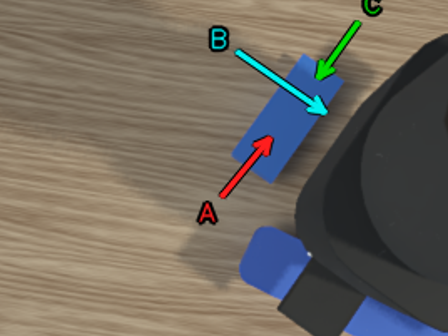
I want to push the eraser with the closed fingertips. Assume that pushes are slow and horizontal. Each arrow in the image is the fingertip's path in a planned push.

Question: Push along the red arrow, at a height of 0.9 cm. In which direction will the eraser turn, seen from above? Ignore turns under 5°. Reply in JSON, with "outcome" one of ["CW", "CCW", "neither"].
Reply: {"outcome": "neither"}
